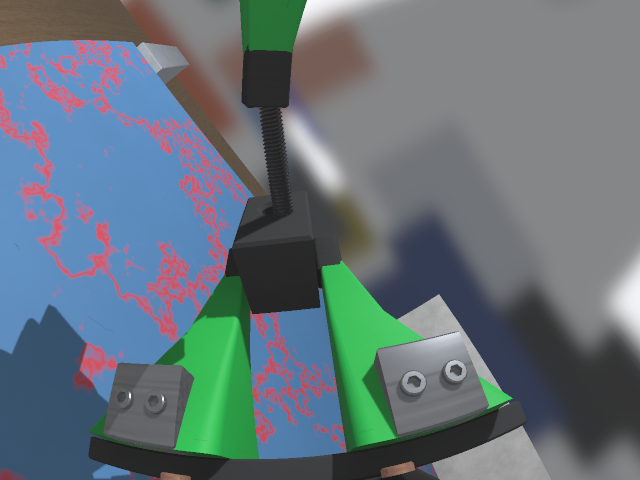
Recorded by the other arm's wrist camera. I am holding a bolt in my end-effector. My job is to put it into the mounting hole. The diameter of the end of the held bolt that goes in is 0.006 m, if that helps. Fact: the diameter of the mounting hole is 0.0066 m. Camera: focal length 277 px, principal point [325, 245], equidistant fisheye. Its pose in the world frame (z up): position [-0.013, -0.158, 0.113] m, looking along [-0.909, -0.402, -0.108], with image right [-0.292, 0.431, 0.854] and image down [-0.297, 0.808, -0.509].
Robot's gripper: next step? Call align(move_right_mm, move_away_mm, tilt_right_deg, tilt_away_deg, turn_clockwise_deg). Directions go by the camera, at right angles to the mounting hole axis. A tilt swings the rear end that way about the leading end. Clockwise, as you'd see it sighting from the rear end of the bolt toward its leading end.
align(-3.3, 4.3, 0, 0, 0)
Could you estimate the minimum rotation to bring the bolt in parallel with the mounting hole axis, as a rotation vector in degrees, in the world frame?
[0, 0, 0]
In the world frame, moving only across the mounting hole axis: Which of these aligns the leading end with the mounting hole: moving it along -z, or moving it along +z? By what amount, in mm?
3 mm -z
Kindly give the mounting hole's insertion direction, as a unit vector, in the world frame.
[-0.77, 0.47, -0.43]
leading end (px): [283, 211]
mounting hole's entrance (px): [271, 207]
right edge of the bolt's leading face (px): [293, 209]
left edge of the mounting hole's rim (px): [260, 209]
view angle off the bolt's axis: 64°
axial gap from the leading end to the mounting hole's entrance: 0 mm
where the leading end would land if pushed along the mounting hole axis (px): [283, 211]
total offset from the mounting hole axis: 5 mm
